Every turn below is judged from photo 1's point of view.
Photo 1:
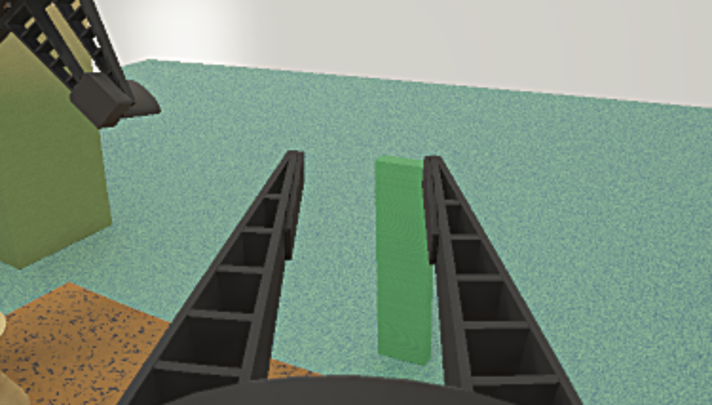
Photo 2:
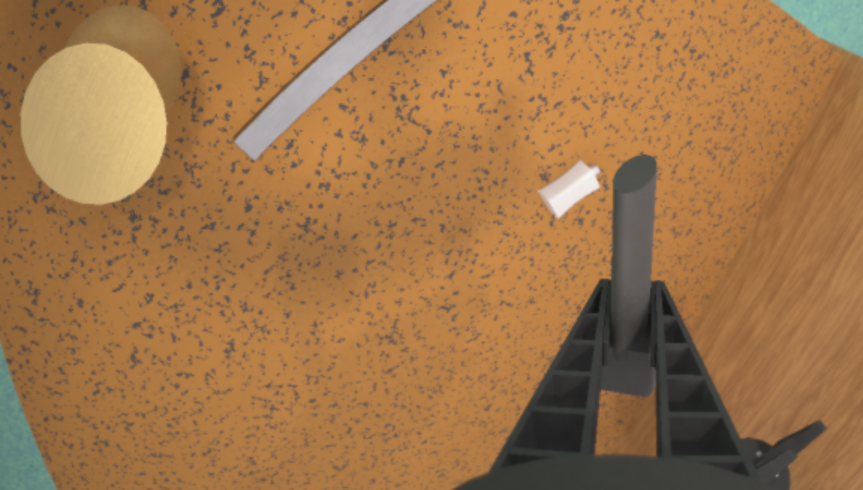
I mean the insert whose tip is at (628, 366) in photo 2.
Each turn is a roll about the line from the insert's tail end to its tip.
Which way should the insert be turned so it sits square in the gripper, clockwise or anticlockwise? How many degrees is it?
clockwise, 11°
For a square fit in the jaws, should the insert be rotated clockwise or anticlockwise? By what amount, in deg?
clockwise, 11°
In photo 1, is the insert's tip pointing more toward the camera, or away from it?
toward
